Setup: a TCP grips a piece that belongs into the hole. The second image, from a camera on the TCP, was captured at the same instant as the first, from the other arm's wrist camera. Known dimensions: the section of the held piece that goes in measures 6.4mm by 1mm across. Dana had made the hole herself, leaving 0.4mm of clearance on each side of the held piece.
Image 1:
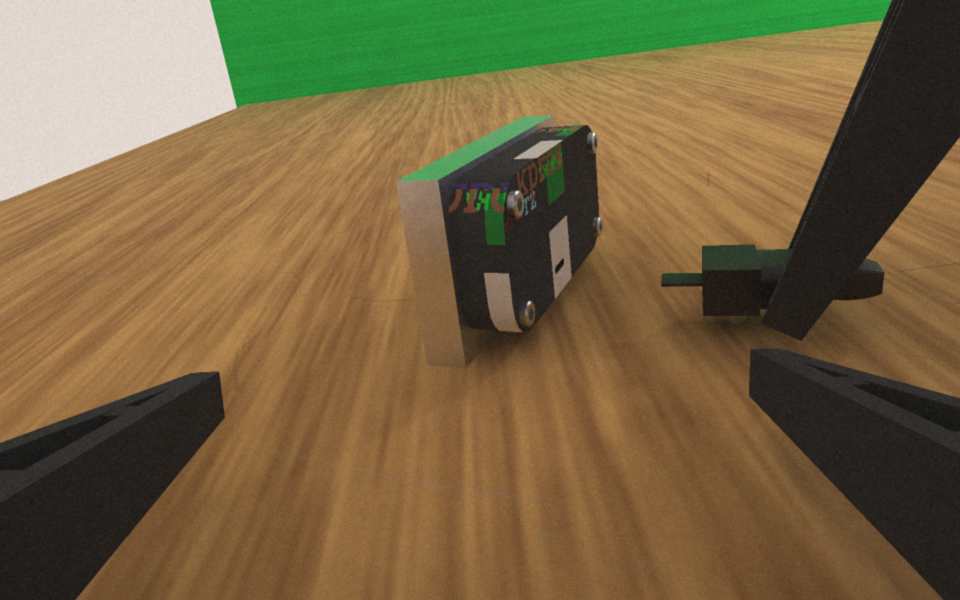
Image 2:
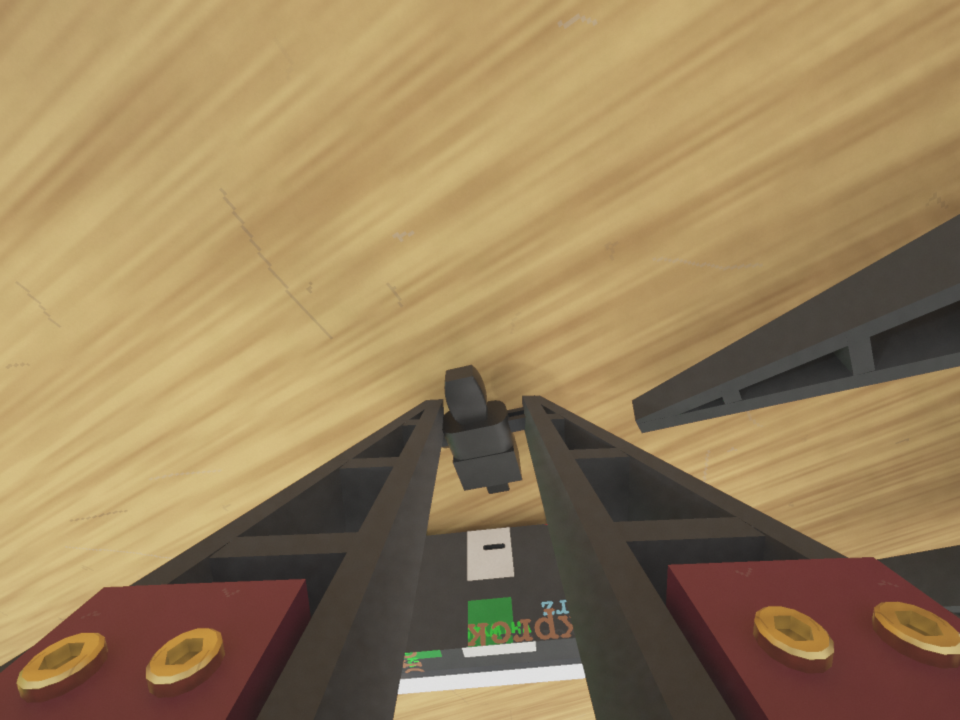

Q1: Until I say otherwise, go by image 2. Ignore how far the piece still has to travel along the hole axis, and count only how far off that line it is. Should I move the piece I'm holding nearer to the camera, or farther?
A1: I should move it nearer.
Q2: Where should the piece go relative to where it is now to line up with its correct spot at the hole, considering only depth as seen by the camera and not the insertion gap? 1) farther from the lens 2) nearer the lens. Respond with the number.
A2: 2
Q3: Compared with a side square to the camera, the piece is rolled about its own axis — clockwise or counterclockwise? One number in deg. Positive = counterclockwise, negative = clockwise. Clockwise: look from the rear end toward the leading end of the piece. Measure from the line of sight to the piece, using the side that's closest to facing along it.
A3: -12
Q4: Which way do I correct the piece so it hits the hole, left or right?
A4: left
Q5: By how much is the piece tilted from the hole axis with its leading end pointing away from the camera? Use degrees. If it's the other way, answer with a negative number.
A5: -1
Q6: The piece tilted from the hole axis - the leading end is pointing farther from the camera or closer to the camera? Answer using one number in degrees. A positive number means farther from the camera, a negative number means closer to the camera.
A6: -1
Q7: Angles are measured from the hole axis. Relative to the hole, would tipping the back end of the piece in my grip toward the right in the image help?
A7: Yes
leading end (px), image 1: (661,279)
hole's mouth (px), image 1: (559,265)
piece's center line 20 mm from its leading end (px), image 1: (757,278)
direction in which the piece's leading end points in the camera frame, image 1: [-0.96, 0.00, 0.29]
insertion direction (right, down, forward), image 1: [-0.91, -0.05, 0.41]
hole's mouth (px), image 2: (494,546)
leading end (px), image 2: (499,491)
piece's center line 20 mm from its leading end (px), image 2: (482,442)
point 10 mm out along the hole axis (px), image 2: (491,527)
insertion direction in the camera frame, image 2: [0.12, 0.83, 0.55]
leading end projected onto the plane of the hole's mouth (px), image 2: (506,542)
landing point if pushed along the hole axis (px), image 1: (555,276)
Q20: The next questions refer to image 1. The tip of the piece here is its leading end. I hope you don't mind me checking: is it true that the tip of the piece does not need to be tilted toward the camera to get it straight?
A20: Yes
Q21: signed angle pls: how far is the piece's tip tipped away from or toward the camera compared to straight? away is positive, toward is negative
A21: -7°
